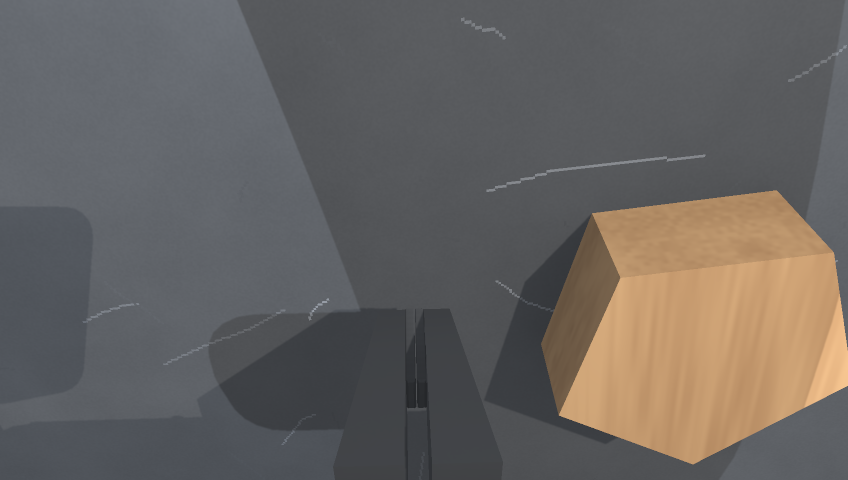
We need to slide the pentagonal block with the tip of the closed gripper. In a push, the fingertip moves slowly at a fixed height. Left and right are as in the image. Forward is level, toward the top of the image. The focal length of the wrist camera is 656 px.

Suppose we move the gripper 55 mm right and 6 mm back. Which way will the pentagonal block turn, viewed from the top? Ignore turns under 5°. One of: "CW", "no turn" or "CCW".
no turn

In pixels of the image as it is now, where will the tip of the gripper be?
(634, 336)

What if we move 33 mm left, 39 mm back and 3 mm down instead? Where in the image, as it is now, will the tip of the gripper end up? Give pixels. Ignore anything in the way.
(299, 419)
